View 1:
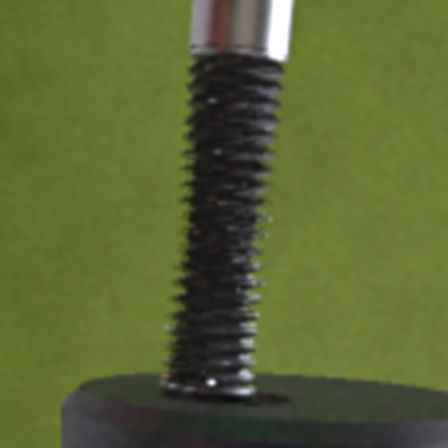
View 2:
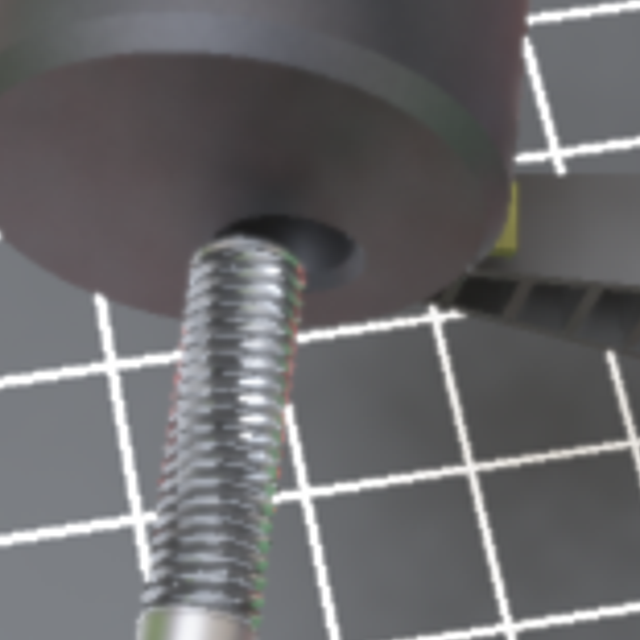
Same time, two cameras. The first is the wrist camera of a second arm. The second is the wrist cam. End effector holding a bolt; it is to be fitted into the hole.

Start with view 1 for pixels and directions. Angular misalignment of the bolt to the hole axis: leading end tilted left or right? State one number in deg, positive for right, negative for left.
-3
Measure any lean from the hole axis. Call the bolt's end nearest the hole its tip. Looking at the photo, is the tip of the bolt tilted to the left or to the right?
To the left.
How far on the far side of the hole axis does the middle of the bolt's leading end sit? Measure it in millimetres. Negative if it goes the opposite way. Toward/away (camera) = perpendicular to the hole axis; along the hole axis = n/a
+3.9
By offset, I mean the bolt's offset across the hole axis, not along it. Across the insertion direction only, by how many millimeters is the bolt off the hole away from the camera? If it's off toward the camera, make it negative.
+3.9 mm
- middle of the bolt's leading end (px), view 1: [207, 389]
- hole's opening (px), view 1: [226, 396]
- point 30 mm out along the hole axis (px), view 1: [239, 140]
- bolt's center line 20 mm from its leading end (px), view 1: [222, 224]
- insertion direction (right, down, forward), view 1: [-0.05, 0.99, 0.14]
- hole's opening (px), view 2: [288, 255]
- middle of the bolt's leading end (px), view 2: [249, 265]
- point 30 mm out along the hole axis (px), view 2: [250, 533]
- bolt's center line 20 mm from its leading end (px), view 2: [224, 442]
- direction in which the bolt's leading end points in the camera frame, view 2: [0.14, -0.94, 0.30]
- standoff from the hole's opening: 0.4 mm
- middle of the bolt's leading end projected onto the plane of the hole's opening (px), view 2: [249, 262]
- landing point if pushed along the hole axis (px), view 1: [206, 392]
